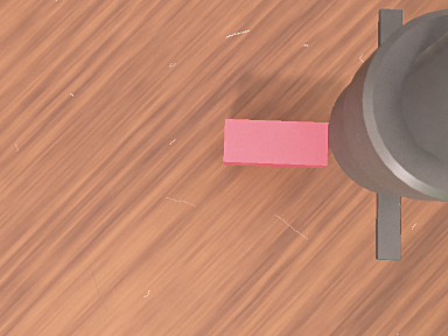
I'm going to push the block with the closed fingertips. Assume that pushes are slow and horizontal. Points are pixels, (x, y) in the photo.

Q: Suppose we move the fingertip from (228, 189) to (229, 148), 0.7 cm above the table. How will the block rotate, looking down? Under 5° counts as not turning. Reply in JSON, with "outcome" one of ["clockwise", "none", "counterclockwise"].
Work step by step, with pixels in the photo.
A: In the photo, it goes mostly up.
The center of mass is at (274, 144).
The push's line passes left of the center of mass.
Pushing up, left of the center of mass, turns it clockwise.
Answer: {"outcome": "clockwise"}
